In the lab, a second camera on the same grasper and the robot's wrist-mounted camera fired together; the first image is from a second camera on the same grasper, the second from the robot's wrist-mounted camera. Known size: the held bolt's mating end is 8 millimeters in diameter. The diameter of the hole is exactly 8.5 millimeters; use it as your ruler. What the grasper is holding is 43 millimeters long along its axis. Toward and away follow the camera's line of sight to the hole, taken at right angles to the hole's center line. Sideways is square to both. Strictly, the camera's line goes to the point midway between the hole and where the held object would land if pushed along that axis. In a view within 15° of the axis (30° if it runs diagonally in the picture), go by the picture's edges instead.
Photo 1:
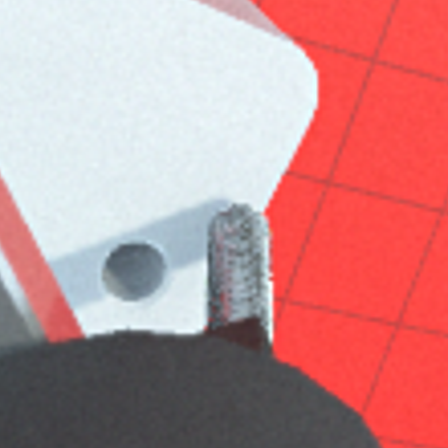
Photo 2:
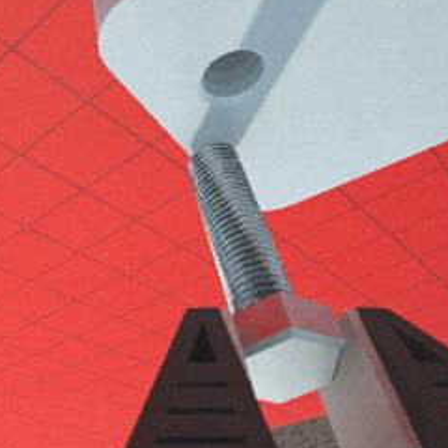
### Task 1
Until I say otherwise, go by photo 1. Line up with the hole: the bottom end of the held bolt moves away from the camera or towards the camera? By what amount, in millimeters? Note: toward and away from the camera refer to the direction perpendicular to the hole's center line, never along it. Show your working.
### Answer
Photo 1: tip at [239, 228], hole at [135, 274]
Photo 2: tip at [212, 161], hole at [233, 79]
Let g be the gap along the axis, d the offset away from photo 1's camera, and s the offset to the right in photo 1
s ≈ 14.6 mm
In photo 1 it looks -0.1 mm out along the axis: 0.46 g + 0.88 d - 0.08 s = -0.1
In photo 2 it looks 10.9 mm out along the axis: 0.73 g - 0.28 d + 0.62 s = 10.9
Solving: g = 2.5 mm, d = -0.1 mm
=> Away, 0.1 mm
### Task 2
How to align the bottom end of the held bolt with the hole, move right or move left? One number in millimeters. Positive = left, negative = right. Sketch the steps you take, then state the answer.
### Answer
Tip at [239, 228], hole at [135, 274]
Gap along the axis ≈ 2.4 mm
Pushed straight in, it lands at [234, 220]
Its miss has a component of 113.1 px right
Scale that way ≈ 7.73 px/mm
Offset = 113.1 / 7.73 = 14.6 mm
=> 14.6
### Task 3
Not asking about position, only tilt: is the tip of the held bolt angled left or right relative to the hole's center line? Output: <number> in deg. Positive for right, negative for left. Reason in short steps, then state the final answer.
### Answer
Tip at [239, 228]
10 mm back along its center line: [239, 271]
If it were straight, that would be at [259, 260]
The difference has a component of 23.5 px left
At about 8.18 px/mm, that's 23.5 / 8.18 = 2.9 mm
Its back end leans asin(2.9 / 10) = 17° that way, so its tip points right
=> 17
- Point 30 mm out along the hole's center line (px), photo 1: [185, 391]
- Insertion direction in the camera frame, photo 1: [-0.25, -0.30, 0.92]
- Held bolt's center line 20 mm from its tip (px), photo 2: [241, 244]
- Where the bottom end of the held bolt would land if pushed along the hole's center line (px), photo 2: [210, 150]
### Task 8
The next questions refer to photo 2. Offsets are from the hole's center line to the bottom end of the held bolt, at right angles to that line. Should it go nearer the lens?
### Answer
Yes
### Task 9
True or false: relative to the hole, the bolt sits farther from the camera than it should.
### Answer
True
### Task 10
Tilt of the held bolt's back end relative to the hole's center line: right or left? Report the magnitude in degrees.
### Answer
Right, 5 degrees
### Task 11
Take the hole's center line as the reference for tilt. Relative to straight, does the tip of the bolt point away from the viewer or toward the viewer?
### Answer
away
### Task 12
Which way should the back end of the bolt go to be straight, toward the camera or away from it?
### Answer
Away from the camera, by 16°.
